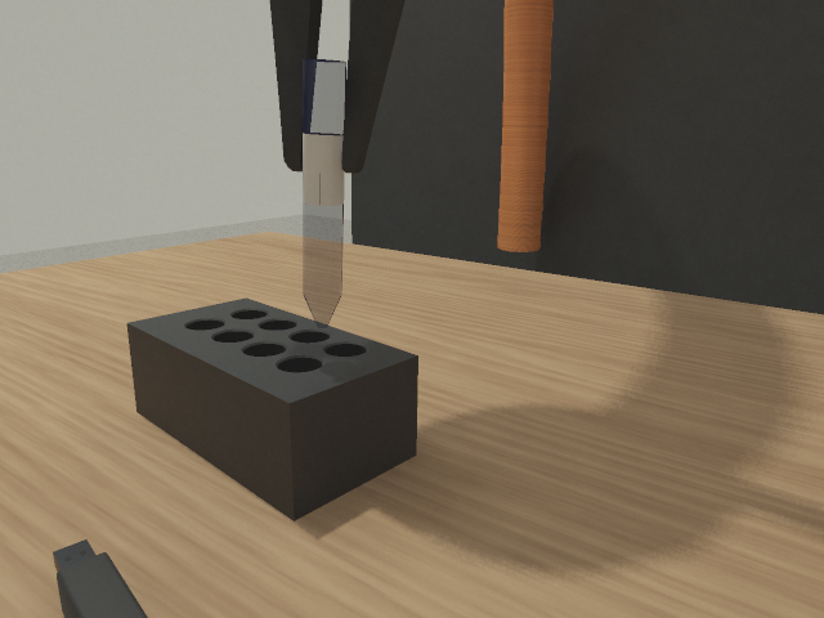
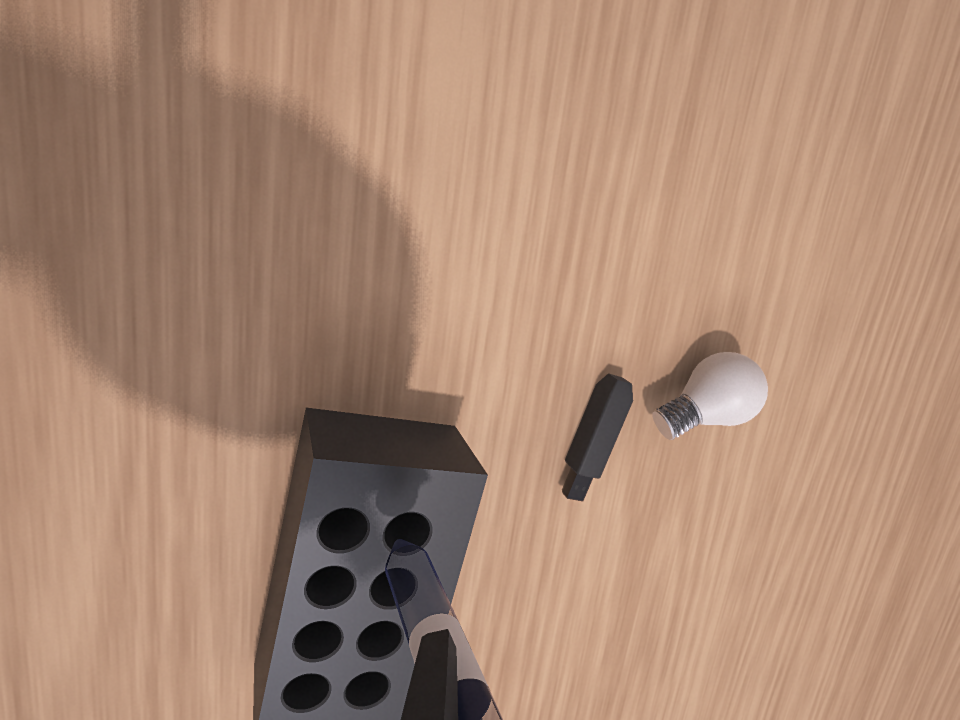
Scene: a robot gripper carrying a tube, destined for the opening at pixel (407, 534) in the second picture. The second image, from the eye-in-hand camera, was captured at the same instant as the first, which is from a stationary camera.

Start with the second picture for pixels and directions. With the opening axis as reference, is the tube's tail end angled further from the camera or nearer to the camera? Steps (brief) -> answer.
If it were straight, the tube would be seen about 36° from end-on
It's seen about 34° from end-on
Its tail end leans 36 - 34 = 2° nearer to the camera, so its tip points further from the camera
Answer: Nearer
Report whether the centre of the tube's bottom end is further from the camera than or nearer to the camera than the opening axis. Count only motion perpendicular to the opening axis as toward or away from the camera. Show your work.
The second picture: tip at [399, 543], opening at [407, 534]
The first picture: tip at [322, 326], opening at [300, 363]
Let g be the gap along the axis, d the offset away from the second picture's camera, and s the offset to the right in the second picture
s ≈ -3.4 mm
In the second picture it looks 1.6 mm out along the axis: 0.58 g + 0.81 d + 0.01 s = 1.6
In the first picture it looks 11.7 mm out along the axis: 0.93 g + 0.15 d - 0.33 s = 11.7
Solving: g = 12.5 mm, d = -6.9 mm
Answer: Nearer
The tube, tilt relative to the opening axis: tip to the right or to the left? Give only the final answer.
Left
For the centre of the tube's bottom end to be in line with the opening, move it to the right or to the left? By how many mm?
3.4 mm right
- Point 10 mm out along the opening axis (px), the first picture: [299, 335]
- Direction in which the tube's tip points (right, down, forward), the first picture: [-0.05, 0.95, 0.30]
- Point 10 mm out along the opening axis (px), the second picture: [414, 552]
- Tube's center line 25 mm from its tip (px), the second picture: [419, 595]
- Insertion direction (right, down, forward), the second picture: [-0.31, -0.31, 0.90]
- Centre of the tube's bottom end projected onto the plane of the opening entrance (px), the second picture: [391, 520]
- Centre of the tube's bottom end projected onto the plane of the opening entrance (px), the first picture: [323, 361]
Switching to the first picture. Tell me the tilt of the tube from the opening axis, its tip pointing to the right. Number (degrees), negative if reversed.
-2
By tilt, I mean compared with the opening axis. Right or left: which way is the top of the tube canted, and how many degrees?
Right, 2 degrees
